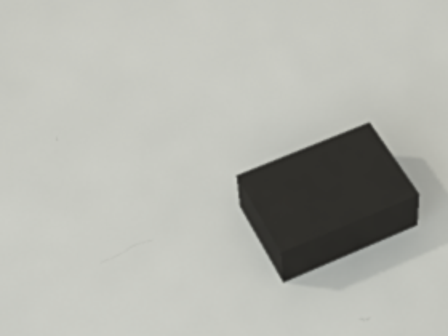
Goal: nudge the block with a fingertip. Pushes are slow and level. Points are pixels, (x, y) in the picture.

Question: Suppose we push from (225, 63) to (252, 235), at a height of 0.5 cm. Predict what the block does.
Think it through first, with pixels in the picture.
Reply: In the picture, it goes mostly down.
The center of mass is at (327, 200).
The push's line passes left of the center of mass.
Pushing down, left of the center of mass, turns it counterclockwise.
Answer: It slides, and turns counterclockwise by about 50° (seen from above).
